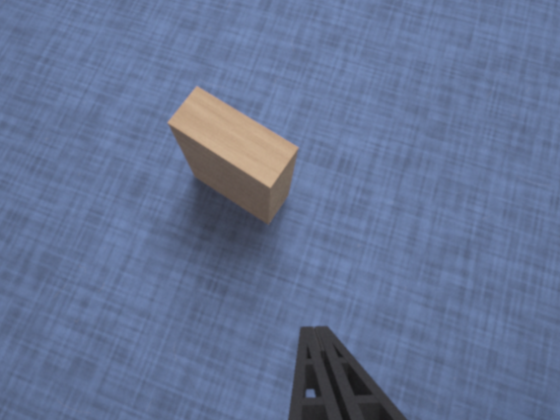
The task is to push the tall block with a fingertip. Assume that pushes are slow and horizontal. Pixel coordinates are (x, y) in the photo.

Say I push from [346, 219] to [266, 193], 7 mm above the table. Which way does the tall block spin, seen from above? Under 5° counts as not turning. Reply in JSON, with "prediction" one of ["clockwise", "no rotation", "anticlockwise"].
{"prediction": "no rotation"}
